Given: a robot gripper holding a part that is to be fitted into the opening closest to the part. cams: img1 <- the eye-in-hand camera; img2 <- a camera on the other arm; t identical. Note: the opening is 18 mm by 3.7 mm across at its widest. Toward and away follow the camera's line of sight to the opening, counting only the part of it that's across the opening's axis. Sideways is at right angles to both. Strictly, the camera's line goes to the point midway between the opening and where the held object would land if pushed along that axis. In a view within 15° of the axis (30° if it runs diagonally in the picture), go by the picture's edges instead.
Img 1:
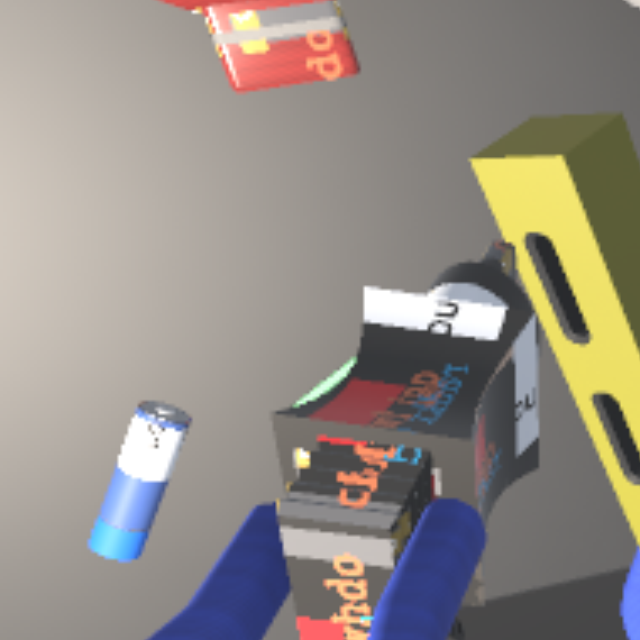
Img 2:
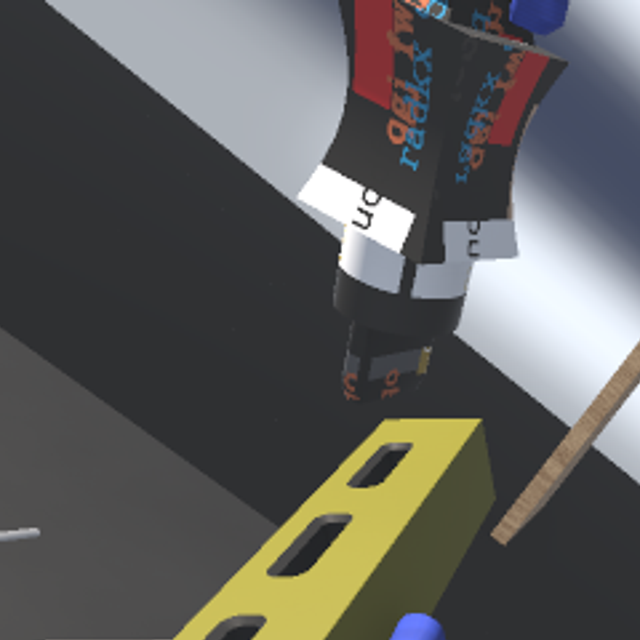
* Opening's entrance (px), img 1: (558, 290)
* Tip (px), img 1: (507, 287)
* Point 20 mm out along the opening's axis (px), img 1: (480, 356)
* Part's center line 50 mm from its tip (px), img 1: (401, 485)
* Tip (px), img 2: (382, 392)
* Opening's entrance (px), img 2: (381, 463)
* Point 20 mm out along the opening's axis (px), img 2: (352, 340)
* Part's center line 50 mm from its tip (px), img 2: (448, 64)
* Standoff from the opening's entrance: 10.0 mm
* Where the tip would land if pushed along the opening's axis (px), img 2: (395, 450)
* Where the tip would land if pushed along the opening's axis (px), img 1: (545, 256)

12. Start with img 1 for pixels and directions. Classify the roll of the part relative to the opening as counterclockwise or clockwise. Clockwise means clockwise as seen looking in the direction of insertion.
Clockwise

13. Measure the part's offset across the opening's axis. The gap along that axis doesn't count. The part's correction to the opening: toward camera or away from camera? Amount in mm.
Away from camera, 3.2 mm.

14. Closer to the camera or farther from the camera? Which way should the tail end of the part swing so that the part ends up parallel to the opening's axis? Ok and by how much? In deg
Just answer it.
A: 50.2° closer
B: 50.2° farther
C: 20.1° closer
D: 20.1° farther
D

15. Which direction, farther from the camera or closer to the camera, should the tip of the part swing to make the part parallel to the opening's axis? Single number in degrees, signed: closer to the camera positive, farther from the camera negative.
20.1

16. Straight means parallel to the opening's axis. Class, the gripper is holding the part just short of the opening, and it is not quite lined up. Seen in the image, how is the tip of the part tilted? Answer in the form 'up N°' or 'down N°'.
up 11.3°

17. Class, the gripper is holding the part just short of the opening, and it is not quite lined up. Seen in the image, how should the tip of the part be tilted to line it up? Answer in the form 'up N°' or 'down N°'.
down 11.3°

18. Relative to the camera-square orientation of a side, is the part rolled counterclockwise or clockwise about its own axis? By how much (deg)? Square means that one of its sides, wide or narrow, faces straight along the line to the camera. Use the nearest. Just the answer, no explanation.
Counterclockwise, 24.7°

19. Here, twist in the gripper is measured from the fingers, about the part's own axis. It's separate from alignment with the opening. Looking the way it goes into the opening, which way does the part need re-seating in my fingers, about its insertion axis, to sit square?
Counterclockwise

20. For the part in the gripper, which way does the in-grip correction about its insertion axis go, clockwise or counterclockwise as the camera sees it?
counterclockwise

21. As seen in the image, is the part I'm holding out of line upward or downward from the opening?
upward

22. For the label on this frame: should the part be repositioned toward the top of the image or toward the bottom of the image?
Bottom
